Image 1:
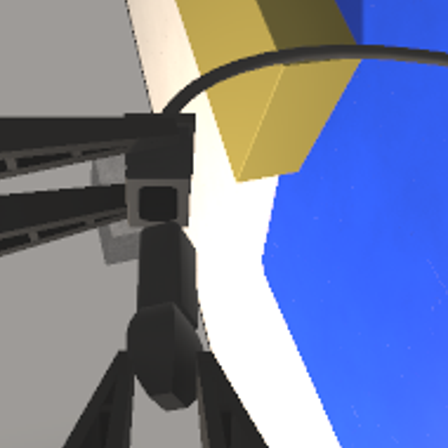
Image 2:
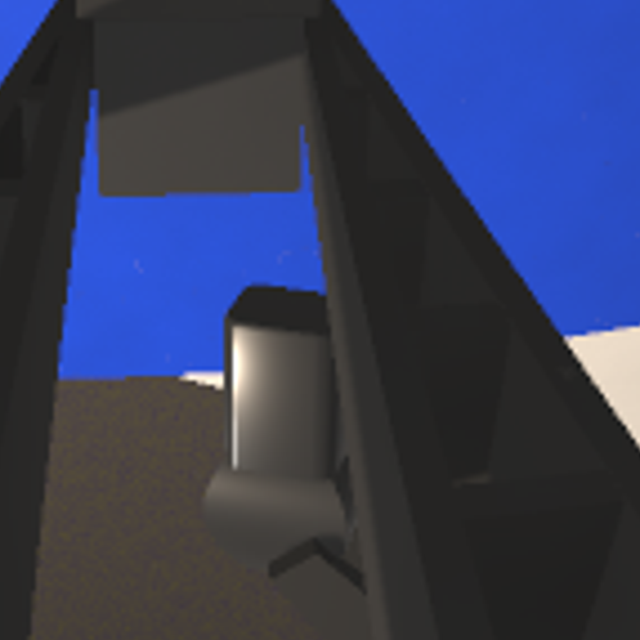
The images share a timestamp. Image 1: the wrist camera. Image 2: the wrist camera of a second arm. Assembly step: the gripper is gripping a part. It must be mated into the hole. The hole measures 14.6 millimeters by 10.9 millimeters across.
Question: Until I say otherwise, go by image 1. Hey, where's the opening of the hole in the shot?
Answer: (158, 204)
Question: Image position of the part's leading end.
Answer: (168, 240)
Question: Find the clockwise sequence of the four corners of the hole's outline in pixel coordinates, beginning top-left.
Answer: (137, 185), (178, 186), (177, 221), (138, 221)
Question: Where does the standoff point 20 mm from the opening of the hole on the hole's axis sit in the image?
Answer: (157, 264)
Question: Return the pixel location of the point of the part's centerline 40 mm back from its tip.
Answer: (168, 395)
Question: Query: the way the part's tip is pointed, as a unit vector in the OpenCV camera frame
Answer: [-0.04, -0.77, 0.64]
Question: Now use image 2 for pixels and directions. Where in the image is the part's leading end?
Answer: (289, 308)
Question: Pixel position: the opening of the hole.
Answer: (196, 164)
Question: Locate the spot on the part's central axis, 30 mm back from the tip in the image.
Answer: (286, 500)
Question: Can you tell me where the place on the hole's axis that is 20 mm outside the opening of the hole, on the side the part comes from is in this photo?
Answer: (198, 318)
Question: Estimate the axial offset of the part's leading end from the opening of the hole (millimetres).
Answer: 21 mm
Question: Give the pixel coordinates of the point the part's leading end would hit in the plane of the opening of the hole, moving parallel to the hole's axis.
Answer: (291, 151)
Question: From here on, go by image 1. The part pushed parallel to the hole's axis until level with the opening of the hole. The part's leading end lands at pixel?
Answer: (168, 177)
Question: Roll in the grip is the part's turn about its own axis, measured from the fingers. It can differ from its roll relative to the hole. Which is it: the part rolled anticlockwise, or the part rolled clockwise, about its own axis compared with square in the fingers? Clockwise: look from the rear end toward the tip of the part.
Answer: Anticlockwise
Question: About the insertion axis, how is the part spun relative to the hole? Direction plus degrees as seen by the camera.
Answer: CCW 23°
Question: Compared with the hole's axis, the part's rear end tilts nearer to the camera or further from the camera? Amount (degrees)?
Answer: 0°
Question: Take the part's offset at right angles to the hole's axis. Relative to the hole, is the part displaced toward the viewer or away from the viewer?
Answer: Toward the viewer
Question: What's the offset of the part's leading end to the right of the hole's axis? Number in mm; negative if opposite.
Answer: 3
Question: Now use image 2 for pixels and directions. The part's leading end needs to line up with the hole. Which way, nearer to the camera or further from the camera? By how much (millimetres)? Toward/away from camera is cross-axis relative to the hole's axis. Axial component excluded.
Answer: Nearer, 4 mm
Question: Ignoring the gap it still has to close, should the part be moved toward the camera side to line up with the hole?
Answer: Yes
